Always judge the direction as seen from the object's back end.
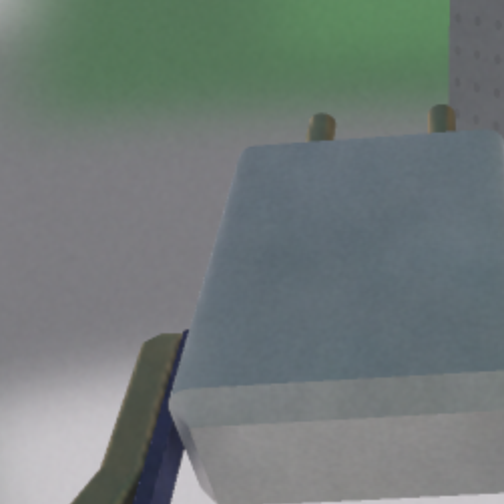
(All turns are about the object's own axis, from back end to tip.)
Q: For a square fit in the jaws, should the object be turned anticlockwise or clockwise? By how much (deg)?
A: Clockwise, 5°
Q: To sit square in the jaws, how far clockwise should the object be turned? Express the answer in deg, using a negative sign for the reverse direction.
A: +5
